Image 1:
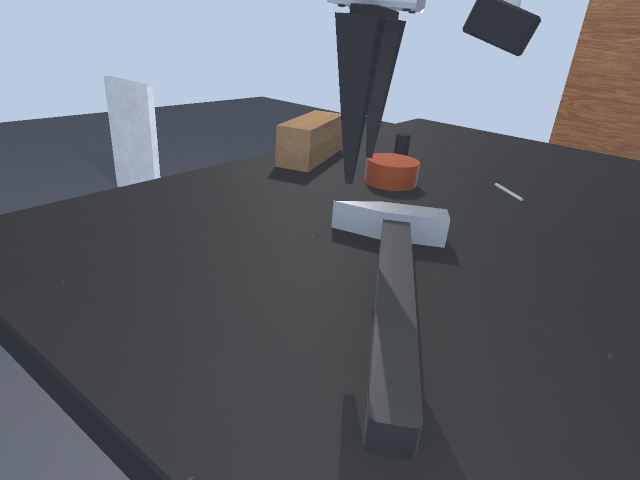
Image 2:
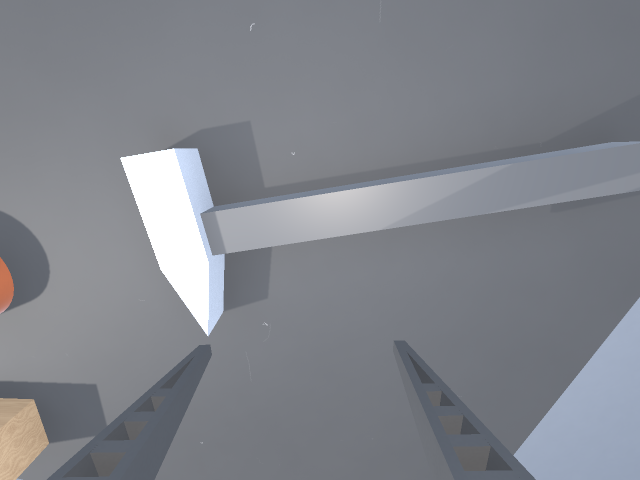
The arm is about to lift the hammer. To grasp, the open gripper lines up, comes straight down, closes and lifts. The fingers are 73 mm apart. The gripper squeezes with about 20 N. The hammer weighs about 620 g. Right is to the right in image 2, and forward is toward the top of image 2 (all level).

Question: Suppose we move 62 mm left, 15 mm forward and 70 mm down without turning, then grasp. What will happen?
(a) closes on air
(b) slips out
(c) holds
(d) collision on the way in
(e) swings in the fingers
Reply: c

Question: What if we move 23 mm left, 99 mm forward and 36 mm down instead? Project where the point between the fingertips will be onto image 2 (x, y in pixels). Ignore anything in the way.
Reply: (246, 88)

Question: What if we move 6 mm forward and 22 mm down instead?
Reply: (304, 306)

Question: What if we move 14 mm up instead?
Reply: (299, 373)

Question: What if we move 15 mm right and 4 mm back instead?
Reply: (340, 356)

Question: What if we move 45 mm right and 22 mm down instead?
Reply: (399, 316)

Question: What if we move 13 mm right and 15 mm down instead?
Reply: (332, 325)

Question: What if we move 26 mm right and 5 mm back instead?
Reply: (366, 358)
